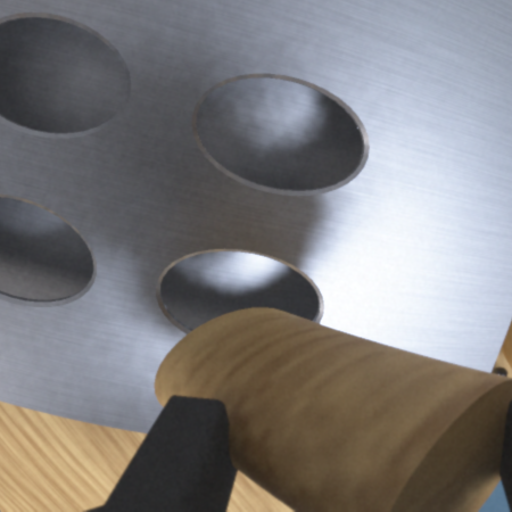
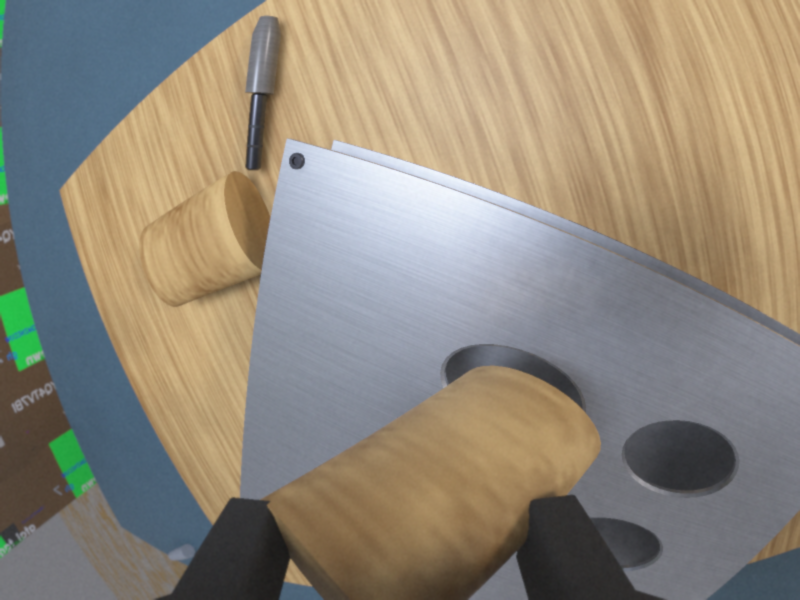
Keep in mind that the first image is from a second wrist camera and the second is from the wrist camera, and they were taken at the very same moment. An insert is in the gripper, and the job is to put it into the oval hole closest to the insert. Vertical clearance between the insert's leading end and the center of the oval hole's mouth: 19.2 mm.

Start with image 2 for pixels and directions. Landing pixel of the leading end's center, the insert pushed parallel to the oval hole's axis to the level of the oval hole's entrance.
[531, 378]
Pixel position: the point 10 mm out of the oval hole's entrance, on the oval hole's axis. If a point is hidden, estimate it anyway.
[509, 413]
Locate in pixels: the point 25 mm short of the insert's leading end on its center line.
[457, 475]
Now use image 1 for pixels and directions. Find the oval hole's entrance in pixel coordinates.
[242, 302]
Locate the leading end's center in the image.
[234, 362]
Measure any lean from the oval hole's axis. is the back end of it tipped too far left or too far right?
right
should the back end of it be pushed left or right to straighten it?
left
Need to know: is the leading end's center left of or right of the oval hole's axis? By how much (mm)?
4.8 mm left
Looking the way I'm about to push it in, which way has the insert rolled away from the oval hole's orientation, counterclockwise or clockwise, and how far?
Counterclockwise, 18°.
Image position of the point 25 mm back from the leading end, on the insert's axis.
[307, 400]
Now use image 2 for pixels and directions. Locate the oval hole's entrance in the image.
[513, 394]
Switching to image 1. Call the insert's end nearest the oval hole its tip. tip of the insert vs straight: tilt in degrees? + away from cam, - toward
+5°
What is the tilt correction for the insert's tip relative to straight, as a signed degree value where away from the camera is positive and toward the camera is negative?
-5°
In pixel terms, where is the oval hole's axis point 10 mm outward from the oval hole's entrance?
[246, 320]
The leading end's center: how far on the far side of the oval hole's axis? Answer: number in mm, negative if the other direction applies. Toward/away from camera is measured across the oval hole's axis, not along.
5.6
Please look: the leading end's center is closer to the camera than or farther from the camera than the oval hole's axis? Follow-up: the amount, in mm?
5.6 mm farther
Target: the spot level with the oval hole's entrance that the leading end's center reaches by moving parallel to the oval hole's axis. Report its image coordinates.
[227, 324]
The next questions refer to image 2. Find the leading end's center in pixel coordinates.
[526, 416]
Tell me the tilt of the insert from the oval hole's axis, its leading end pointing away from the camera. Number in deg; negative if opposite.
-8
